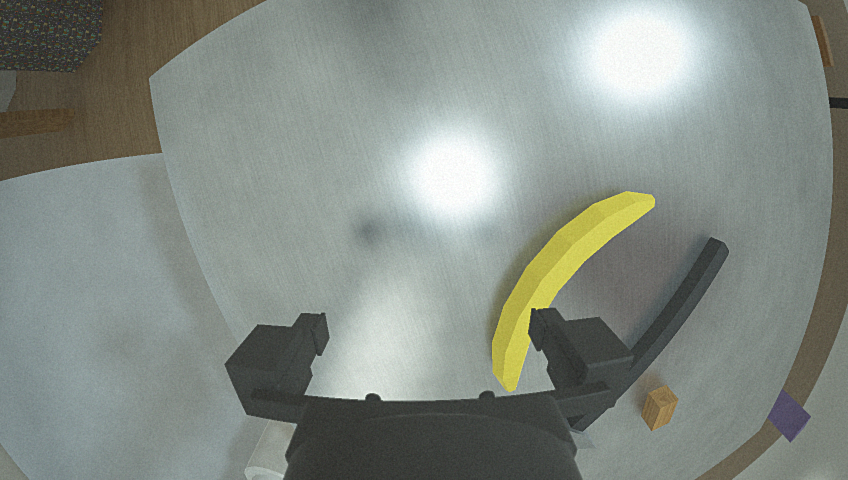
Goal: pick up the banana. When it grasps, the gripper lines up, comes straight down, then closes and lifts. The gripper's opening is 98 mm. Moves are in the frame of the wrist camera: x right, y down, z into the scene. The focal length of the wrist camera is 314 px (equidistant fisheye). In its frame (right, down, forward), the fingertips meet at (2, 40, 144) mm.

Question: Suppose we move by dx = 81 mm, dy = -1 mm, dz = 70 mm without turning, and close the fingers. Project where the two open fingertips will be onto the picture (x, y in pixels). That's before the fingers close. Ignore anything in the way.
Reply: (473, 298) and (596, 289)

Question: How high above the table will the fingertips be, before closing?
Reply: 10 mm

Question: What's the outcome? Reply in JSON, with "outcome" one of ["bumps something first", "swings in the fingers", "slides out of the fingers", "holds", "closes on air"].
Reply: {"outcome": "holds"}
